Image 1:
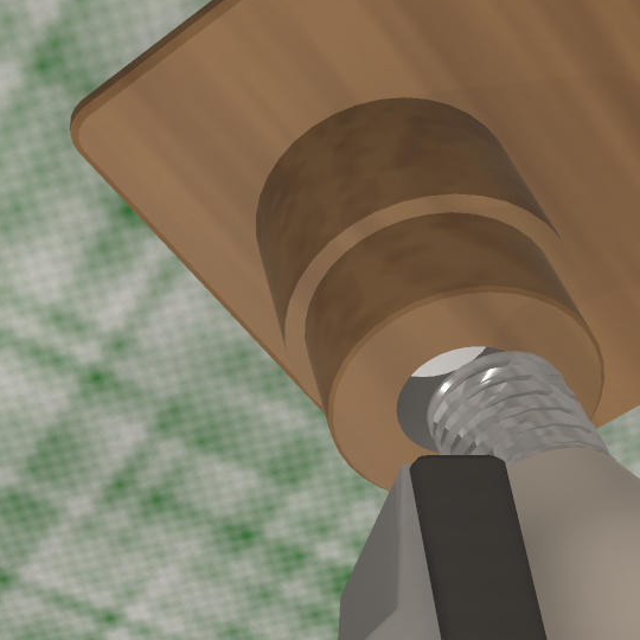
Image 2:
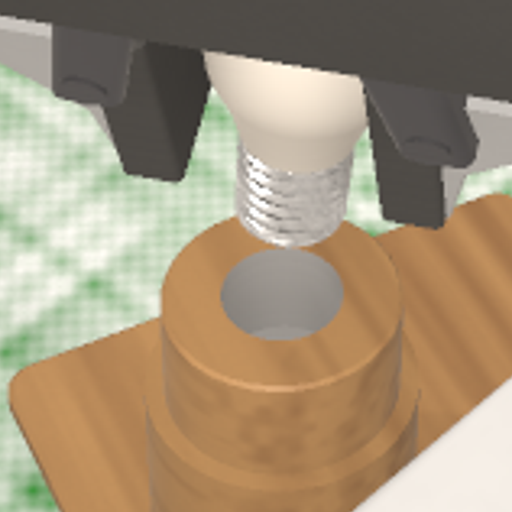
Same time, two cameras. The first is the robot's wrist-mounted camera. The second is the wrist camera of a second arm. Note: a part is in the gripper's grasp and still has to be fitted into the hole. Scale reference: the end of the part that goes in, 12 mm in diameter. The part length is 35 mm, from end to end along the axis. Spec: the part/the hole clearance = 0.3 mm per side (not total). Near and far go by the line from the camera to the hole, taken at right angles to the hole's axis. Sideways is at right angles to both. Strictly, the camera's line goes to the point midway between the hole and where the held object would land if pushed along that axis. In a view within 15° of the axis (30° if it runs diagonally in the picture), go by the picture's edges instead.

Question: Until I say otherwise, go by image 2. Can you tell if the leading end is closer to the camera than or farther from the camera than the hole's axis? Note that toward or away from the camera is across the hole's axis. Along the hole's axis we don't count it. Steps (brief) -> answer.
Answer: Image 2: leading end at (290, 205), hole at (282, 293)
Image 1: leading end at (492, 400), hole at (465, 401)
Let g be the gap along the axis, d the offset away from image 2's camera, and s the offset to the right in image 2
s ≈ 0.9 mm
In image 2 it looks 8.9 mm out along the axis: 0.67 g + 0.74 d = 8.9
In image 1 it looks 0.7 mm out along the axis: 0.67 g - 0.73 d + 0.16 s = 0.7
Solving: g = 7.0 mm, d = 5.7 mm
Answer: farther
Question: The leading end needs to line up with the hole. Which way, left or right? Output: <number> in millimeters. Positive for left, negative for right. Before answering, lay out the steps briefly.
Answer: Leading end at (290, 205), hole at (282, 293)
Gap along the axis ≈ 7.0 mm
Pushed straight in, it lands at (290, 252)
Its miss has a component of 8.5 px right
Scale that way ≈ 9.67 px/mm
Offset = 8.5 / 9.67 = 0.9 mm
Answer: 0.9
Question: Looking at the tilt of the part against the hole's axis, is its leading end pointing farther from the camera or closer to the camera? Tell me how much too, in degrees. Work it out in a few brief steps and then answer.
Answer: If it were straight, the part would be seen about 44° from end-on
It's seen about 40° from end-on
Its tail end leans 44 - 40 = 4° closer to the camera, so its leading end points farther from the camera
Answer: farther, 4 degrees
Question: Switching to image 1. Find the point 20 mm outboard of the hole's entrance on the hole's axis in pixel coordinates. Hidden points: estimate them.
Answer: (534, 559)
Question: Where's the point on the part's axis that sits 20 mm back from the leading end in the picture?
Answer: (592, 583)
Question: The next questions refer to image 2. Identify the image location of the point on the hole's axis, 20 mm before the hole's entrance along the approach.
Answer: (281, 152)
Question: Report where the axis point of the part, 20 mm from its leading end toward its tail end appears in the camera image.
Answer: (304, 72)
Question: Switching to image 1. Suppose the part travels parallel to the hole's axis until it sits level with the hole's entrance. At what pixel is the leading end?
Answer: (470, 352)
